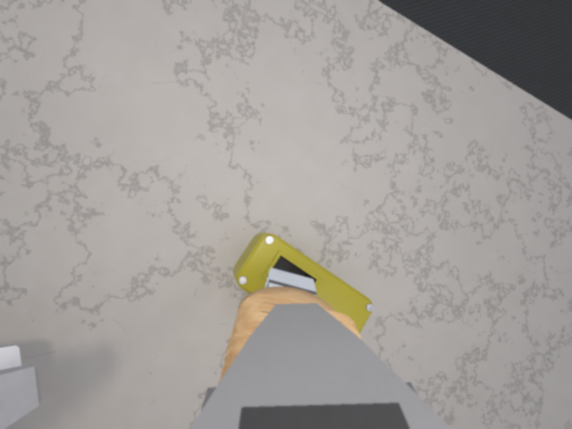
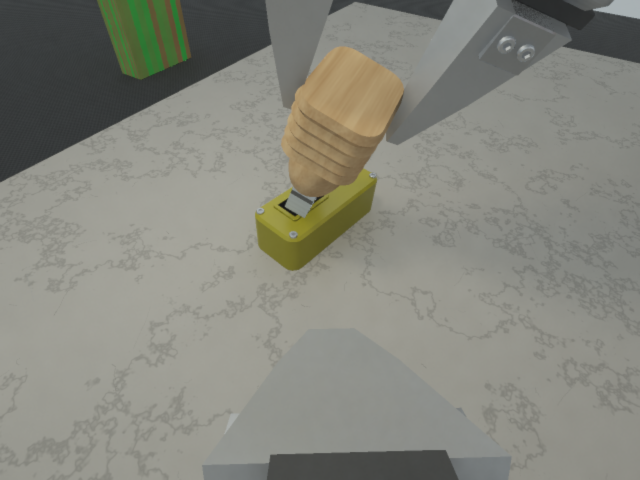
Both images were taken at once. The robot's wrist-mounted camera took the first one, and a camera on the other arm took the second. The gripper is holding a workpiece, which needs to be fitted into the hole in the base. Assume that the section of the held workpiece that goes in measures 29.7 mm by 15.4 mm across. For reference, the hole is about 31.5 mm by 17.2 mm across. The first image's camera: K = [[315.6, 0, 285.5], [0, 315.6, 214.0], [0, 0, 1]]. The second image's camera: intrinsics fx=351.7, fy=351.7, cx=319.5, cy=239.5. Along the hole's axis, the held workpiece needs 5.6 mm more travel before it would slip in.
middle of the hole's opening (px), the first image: [292, 278]
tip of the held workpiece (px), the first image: [288, 282]
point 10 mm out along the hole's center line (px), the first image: [296, 280]
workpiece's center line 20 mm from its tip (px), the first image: [289, 298]
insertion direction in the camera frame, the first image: [-0.23, 0.02, 0.97]
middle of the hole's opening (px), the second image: [301, 200]
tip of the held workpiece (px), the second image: [303, 198]
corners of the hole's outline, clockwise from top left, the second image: [277, 204], [307, 184], [324, 195], [294, 216]
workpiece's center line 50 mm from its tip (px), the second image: [326, 151]
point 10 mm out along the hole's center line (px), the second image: [301, 189]
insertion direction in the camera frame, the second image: [-0.06, 0.67, 0.74]
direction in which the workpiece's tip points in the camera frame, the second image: [-0.30, 0.44, 0.85]
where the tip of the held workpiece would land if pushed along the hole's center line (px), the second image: [303, 204]
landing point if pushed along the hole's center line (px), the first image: [286, 281]
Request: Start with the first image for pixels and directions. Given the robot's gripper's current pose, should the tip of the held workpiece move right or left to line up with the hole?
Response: right
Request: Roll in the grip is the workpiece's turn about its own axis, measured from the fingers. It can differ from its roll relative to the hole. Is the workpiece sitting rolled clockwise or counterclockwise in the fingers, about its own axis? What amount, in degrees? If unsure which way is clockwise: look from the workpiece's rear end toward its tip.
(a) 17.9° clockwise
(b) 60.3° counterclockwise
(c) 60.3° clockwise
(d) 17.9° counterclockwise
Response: a
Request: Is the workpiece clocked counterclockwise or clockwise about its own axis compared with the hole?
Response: counterclockwise
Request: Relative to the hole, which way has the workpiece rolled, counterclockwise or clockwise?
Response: counterclockwise
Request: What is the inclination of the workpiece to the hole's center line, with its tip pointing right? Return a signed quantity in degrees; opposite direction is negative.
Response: +12.1
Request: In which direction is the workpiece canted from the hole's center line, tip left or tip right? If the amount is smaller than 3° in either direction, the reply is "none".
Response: right
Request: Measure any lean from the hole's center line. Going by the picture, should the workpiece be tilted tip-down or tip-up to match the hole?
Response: tip-down
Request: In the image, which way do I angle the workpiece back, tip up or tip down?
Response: Tip down
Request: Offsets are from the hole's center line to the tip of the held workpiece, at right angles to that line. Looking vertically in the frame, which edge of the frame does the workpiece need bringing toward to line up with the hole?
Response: The top edge
